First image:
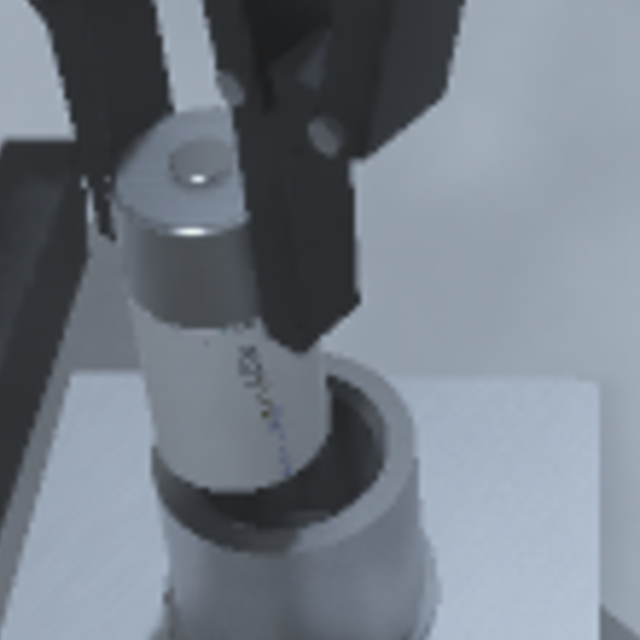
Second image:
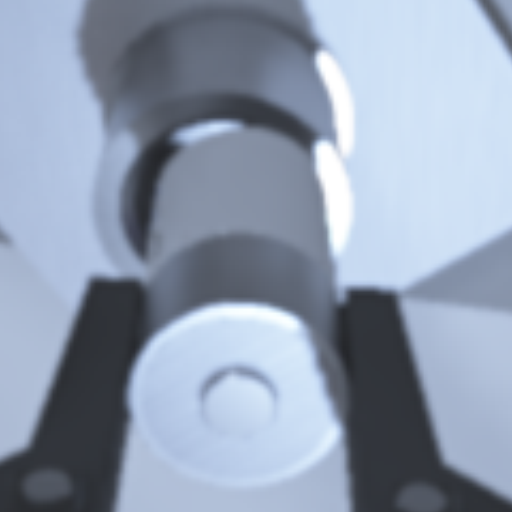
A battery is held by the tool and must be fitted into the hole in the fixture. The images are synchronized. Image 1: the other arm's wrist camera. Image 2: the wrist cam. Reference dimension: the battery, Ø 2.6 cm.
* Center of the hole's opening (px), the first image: (284, 446)
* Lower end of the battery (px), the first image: (243, 424)
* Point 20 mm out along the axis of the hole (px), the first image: (272, 353)
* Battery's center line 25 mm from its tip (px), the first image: (224, 302)
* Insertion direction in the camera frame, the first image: [0.04, 0.79, 0.61]
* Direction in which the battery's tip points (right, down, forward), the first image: [0.04, 0.80, 0.60]
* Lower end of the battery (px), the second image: (242, 204)
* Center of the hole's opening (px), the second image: (219, 210)
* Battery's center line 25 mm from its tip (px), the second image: (241, 290)
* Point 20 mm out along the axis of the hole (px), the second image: (214, 275)
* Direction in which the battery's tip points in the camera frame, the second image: [0.00, -0.47, 0.89]
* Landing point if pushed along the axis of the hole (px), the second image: (243, 186)
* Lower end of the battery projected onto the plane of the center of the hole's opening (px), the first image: (247, 453)

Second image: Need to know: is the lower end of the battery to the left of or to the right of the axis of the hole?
Right
